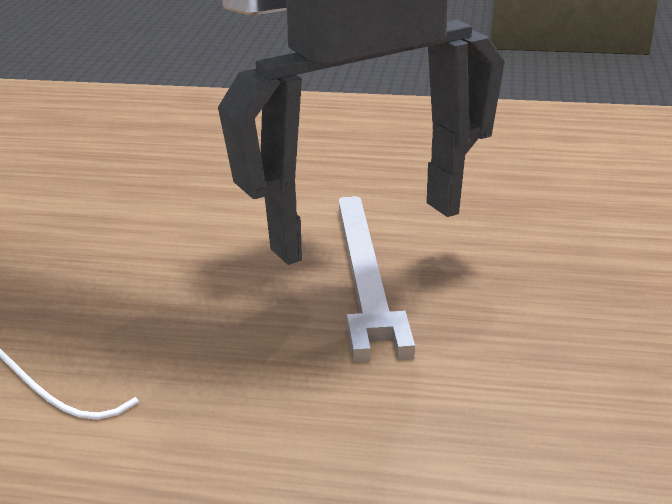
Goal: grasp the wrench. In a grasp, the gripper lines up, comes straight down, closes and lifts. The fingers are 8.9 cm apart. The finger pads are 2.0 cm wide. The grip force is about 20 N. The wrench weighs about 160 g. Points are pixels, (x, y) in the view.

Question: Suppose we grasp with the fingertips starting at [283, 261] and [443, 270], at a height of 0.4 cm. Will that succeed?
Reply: Yes
